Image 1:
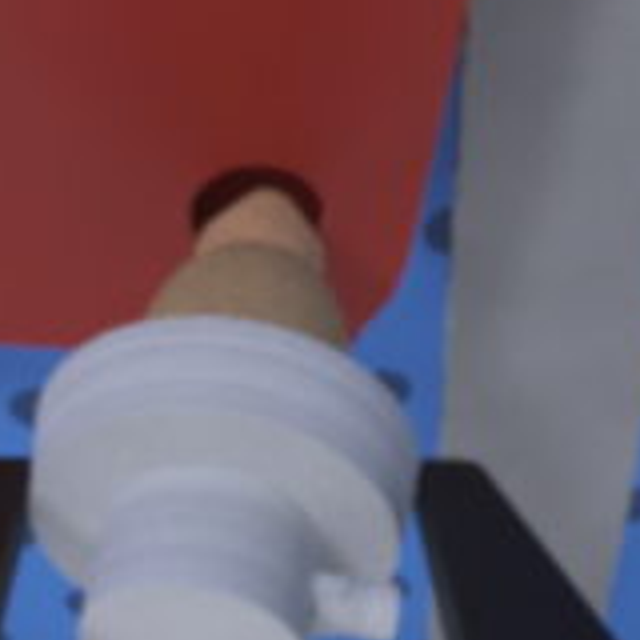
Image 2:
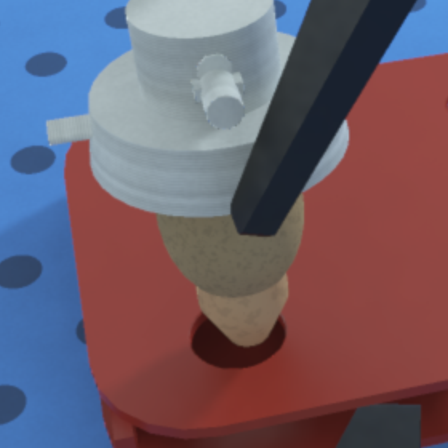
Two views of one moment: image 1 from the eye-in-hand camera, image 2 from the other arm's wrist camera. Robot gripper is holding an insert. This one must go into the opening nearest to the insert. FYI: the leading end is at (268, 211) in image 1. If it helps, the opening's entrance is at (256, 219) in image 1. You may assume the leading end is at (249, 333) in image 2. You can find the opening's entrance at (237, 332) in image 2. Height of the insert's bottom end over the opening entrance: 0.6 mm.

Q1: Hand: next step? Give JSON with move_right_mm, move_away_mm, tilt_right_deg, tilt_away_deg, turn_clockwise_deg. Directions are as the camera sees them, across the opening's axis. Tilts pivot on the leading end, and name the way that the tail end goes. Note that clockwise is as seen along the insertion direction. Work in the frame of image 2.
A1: {"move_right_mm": -1.8, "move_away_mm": 1.1, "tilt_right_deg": 1, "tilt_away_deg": -7, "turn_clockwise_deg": 0}
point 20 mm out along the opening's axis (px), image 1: (258, 342)
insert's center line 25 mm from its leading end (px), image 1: (241, 367)
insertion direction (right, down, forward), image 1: [0.00, -0.71, 0.71]
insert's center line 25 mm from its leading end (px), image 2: (230, 208)
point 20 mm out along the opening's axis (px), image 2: (225, 243)
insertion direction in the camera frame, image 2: [-0.02, 0.71, 0.70]
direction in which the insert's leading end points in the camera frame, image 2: [0.03, 0.79, 0.61]
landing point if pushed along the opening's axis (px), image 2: (249, 335)
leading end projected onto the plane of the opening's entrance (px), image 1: (268, 208)
